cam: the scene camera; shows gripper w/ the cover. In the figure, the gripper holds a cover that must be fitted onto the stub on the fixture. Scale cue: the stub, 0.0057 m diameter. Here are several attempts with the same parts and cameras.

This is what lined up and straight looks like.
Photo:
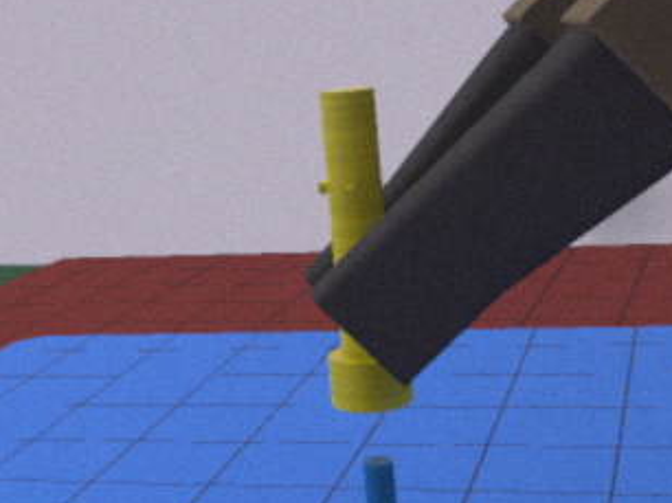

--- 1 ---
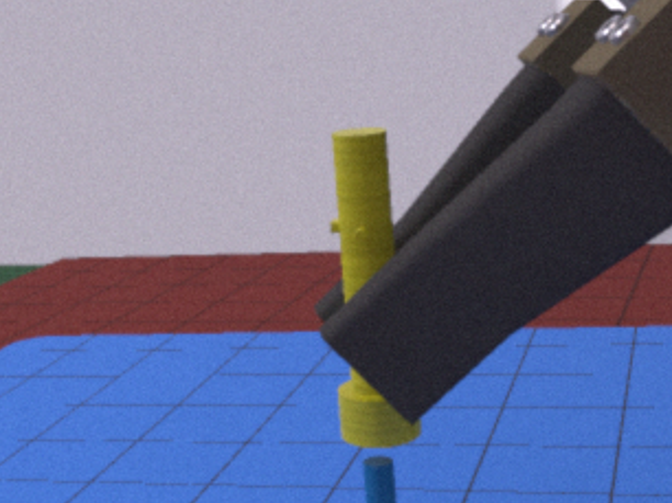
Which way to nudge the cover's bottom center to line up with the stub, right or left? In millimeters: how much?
1 mm left

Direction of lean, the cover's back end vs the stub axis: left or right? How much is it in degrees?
0.5° right

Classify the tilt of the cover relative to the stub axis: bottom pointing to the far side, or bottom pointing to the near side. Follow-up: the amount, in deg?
2.8° to the far side

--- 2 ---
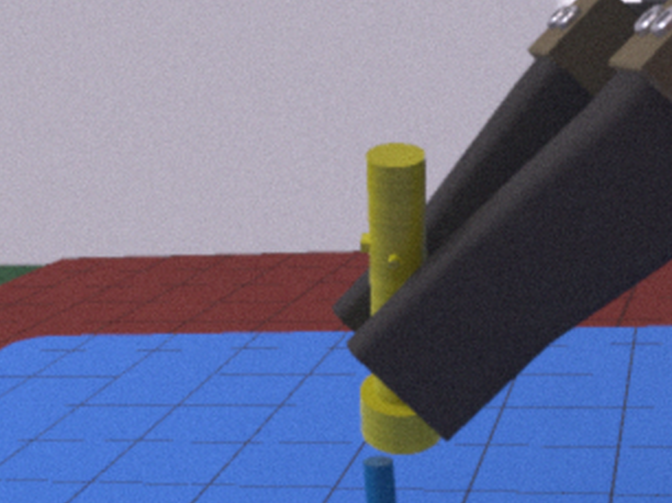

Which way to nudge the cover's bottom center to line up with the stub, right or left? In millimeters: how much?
5 mm left

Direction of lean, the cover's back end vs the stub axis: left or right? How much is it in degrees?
2.4° right

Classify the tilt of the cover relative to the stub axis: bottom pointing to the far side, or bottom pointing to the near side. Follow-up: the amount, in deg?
20.3° to the far side
